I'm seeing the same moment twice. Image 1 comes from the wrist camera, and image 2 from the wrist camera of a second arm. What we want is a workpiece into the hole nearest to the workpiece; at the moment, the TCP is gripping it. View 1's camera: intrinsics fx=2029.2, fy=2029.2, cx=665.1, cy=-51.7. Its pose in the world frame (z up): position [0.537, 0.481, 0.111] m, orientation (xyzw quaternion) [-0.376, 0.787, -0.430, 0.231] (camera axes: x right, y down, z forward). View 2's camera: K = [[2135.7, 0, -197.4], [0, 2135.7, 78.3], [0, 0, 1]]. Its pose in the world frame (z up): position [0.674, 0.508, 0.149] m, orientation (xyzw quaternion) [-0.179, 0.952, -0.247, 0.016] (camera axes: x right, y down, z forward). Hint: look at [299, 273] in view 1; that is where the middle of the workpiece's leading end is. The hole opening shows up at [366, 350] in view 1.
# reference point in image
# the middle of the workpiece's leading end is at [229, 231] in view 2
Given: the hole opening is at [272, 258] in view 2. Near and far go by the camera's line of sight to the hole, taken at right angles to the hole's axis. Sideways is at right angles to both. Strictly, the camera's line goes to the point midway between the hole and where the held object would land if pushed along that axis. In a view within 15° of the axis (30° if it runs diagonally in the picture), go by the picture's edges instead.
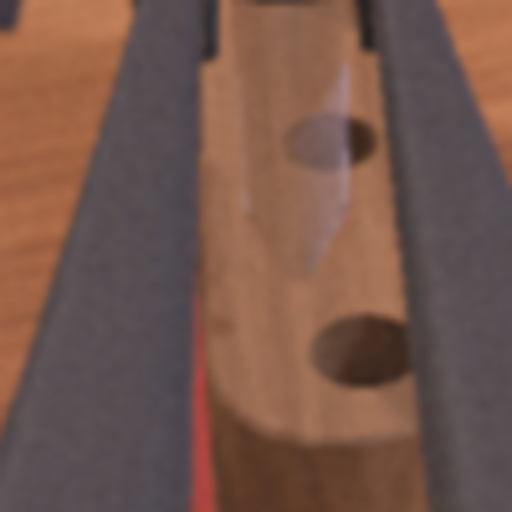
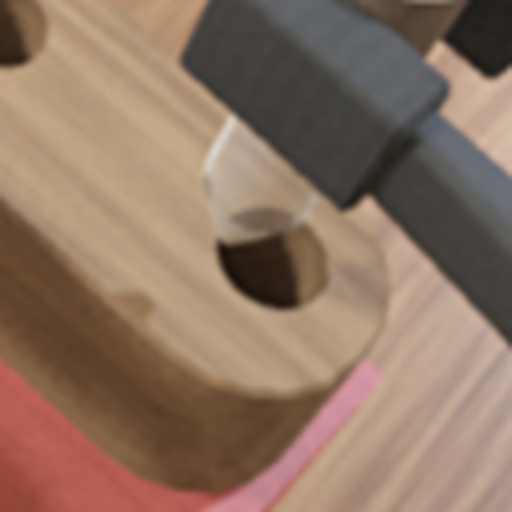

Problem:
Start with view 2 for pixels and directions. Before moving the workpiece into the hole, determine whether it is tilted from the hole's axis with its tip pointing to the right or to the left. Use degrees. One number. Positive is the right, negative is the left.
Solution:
0

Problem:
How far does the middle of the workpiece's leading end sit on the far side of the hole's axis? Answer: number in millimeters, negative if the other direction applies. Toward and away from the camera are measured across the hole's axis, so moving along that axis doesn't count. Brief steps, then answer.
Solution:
View 2: tip at [229, 231], hole at [272, 258]
View 1: tip at [299, 273], hole at [366, 350]
Let g be the gap along the axis, d the offset away from view 2's camera, and s the offset to the right in view 2
s ≈ -3.9 mm
In view 2 it looks -0.2 mm out along the axis: 0.57 g + 0.82 d + 0.02 s = -0.2
In view 1 it looks -5.4 mm across the axis (right is positive): 0.96 d + 0.28 s = -5.4
Solving: g = 6.2 mm, d = -4.5 mm
Answer: -4.5

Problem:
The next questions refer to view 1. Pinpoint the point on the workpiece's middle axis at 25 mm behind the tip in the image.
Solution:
[287, 13]

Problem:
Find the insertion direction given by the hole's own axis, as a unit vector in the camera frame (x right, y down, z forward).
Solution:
[-0.07, 0.86, 0.50]

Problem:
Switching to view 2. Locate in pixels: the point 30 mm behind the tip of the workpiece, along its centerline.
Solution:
[365, 10]

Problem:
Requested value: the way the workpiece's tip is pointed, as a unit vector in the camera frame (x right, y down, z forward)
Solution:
[-0.12, 0.53, 0.84]

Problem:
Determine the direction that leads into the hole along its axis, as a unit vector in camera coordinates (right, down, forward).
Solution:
[-0.14, 0.54, 0.83]

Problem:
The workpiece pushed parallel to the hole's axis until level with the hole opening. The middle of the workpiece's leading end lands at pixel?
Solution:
[204, 270]

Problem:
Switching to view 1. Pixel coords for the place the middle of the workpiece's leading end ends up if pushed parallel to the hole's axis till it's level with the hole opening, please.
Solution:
[301, 332]
